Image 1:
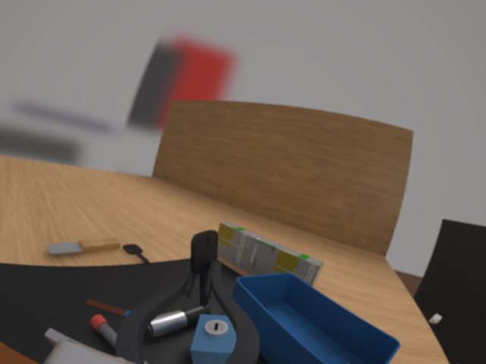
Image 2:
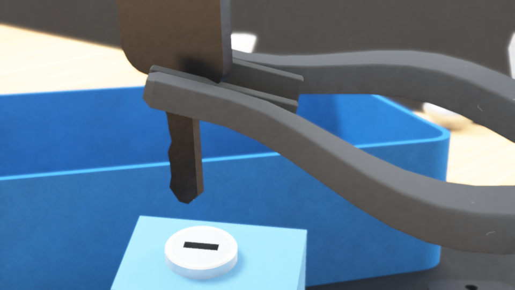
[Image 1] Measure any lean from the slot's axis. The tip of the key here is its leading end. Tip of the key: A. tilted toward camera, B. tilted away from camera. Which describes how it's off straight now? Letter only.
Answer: A

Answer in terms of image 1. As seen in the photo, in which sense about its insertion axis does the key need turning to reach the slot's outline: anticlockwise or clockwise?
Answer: anticlockwise

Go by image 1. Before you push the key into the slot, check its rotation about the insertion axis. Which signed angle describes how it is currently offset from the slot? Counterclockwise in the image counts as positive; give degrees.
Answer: -25.0°

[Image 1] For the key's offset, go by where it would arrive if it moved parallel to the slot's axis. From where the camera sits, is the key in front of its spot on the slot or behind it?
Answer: behind

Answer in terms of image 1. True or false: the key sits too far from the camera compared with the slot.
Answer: True

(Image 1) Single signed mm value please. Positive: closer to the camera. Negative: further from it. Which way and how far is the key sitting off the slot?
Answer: -2.8

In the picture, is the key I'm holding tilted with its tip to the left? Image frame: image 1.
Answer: Yes

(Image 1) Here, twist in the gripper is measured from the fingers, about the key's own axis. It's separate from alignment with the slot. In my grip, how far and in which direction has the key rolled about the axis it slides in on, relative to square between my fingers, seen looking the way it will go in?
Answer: 25.0° clockwise

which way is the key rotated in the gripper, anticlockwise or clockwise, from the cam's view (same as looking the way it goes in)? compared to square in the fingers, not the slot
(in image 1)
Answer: clockwise

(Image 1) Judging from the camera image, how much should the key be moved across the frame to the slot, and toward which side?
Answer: 7.7 mm toward the right
